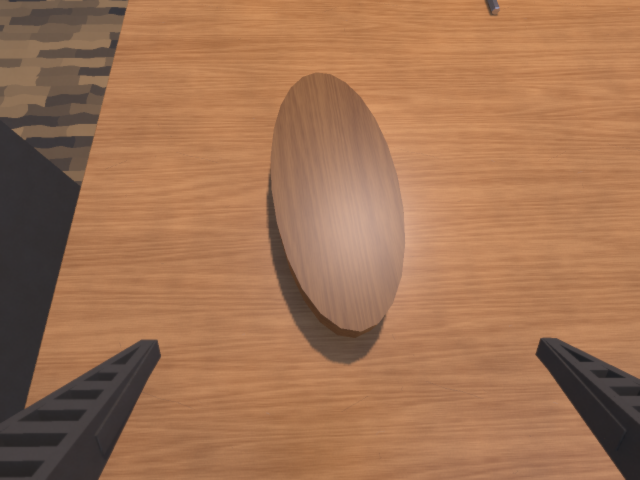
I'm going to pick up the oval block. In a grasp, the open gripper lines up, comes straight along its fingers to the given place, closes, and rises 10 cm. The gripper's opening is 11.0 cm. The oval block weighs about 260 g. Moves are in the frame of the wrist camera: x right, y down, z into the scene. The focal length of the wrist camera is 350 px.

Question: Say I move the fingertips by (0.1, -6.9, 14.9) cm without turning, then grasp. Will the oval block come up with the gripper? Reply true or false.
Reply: true

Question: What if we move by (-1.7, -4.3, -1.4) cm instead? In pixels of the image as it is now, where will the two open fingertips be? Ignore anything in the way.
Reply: (66, 193) and (503, 193)

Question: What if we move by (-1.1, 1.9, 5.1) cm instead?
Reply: (187, 355) and (438, 354)

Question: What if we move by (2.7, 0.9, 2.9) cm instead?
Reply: (267, 348) and (560, 347)

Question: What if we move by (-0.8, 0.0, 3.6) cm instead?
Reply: (181, 319) and (460, 318)

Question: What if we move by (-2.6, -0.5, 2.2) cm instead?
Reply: (115, 312) and (425, 311)
